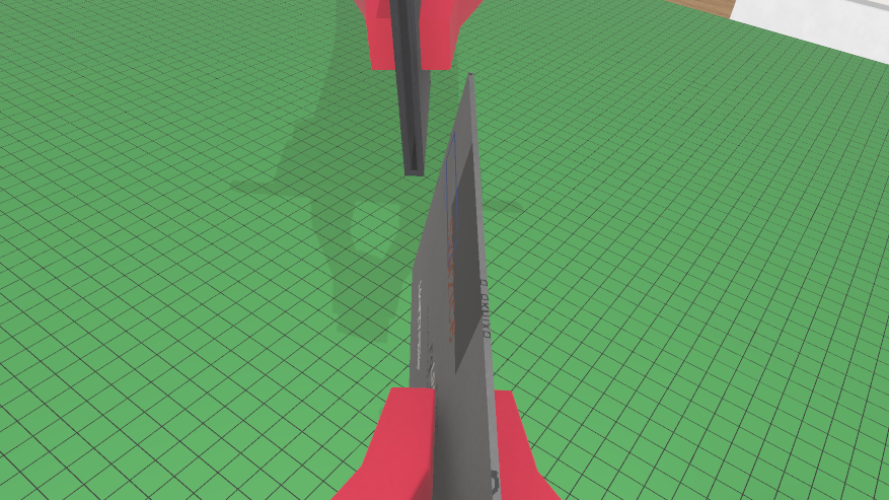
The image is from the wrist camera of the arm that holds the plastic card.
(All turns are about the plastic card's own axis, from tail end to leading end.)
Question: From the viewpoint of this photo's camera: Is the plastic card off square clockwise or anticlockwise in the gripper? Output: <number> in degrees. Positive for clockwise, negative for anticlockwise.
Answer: 12

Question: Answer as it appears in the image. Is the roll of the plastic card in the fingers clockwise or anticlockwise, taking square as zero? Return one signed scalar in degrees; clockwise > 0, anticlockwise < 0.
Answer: 12

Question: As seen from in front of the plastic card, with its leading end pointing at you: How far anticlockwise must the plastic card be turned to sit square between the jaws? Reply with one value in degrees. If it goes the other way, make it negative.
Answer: -12
